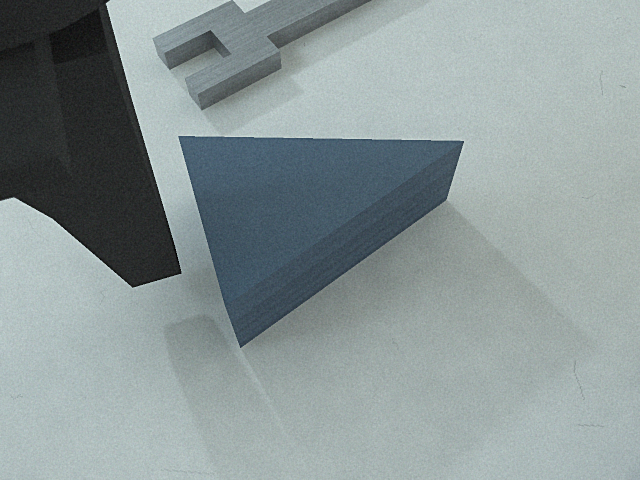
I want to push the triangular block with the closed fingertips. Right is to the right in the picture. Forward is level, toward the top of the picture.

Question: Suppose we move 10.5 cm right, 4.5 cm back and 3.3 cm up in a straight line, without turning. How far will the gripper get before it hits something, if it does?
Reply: About 1.3 cm
